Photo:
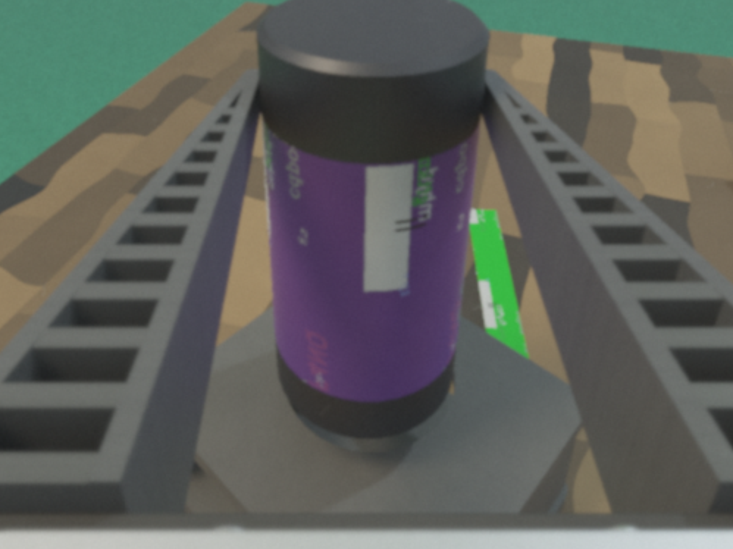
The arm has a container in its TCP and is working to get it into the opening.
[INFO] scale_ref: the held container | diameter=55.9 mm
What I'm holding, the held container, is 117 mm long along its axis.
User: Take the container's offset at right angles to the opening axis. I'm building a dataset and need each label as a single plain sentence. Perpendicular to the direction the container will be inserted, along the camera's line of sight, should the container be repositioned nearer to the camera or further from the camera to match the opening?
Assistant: It should be repositioned further from the camera.

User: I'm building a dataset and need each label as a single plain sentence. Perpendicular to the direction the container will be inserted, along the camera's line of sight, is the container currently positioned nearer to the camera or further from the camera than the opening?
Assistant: It is positioned nearer to the camera.

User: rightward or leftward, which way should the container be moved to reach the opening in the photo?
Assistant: rightward

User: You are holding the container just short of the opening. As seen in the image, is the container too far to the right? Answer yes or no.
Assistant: No

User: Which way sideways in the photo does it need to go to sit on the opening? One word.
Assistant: right
